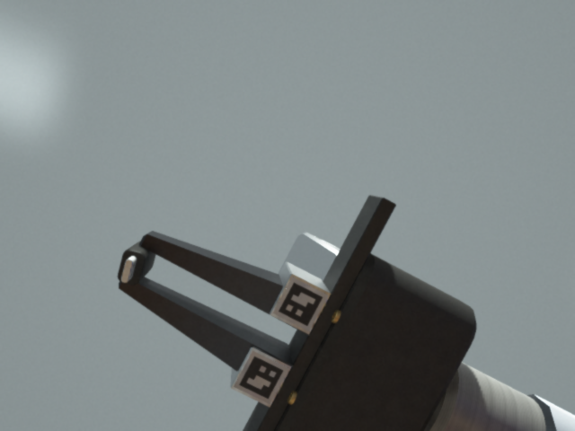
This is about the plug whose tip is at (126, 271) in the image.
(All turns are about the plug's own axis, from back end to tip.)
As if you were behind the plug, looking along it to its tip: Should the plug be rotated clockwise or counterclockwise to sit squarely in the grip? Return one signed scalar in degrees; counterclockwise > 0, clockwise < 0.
+12.7
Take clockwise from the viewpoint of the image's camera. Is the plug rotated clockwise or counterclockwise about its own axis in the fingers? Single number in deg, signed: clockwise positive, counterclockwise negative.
-12.7
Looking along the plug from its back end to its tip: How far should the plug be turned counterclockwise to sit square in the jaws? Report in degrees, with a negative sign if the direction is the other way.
+12.7
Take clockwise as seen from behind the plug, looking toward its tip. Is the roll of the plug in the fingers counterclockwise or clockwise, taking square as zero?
Clockwise
